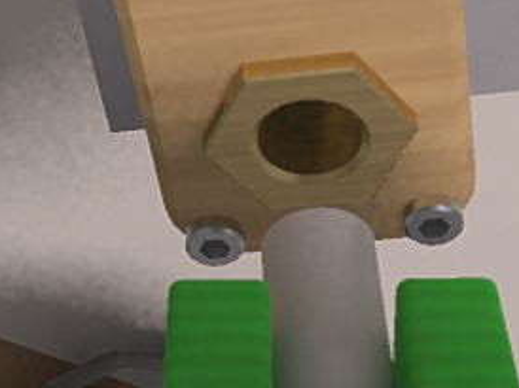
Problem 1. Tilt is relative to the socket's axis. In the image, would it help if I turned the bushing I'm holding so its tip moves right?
Yes
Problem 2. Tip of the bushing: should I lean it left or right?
Right.
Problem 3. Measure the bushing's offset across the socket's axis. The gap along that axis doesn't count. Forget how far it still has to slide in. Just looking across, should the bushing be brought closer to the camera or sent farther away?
farther away
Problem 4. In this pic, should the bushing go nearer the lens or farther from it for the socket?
Farther
